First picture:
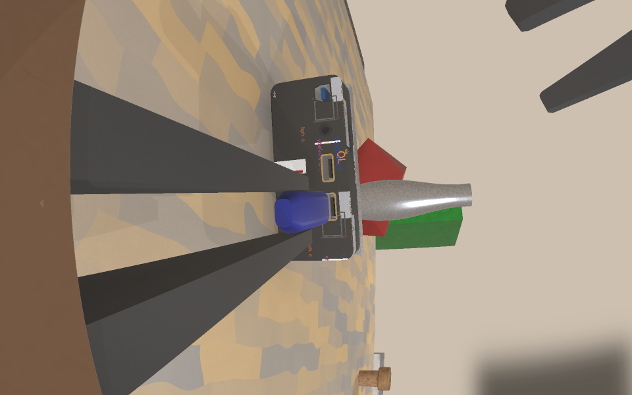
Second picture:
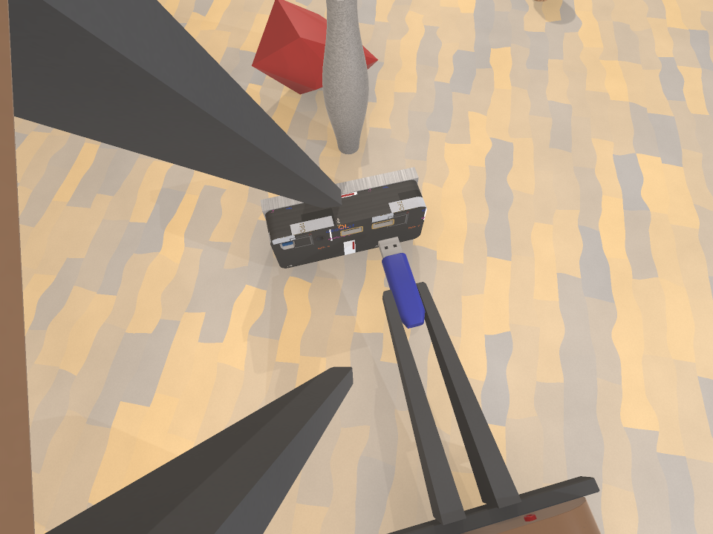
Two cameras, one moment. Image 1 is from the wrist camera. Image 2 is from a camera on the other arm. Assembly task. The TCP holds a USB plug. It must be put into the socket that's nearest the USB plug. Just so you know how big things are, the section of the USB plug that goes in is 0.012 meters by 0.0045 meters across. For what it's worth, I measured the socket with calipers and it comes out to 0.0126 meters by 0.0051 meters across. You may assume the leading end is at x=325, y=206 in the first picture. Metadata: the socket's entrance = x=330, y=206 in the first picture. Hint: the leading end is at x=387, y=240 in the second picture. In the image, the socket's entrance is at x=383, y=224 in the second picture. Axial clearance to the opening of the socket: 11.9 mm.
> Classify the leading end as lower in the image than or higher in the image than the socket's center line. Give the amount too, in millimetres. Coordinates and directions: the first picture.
higher, 0.5 mm

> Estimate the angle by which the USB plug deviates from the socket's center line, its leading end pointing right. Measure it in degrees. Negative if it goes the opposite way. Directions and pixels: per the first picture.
0
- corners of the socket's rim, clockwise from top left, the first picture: x=324, y=194, x=334, y=194, x=335, y=219, x=326, y=219
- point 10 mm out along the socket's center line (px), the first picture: x=325, y=207
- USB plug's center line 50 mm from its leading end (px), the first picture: x=287, y=212
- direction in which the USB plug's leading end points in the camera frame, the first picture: [0.27, 0.00, 0.96]
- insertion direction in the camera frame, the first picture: [0.27, 0.00, 0.96]
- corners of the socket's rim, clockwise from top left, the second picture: x=373, y=224, x=393, y=219, x=392, y=224, x=373, y=228
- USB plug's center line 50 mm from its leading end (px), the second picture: x=413, y=318
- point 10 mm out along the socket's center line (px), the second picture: x=387, y=238
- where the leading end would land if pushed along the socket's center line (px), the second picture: x=382, y=223
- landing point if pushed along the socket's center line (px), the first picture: x=331, y=205

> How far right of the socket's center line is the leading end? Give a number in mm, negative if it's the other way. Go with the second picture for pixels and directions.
-0.3

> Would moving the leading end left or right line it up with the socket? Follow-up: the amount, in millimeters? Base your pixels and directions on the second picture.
right, 0.3 mm
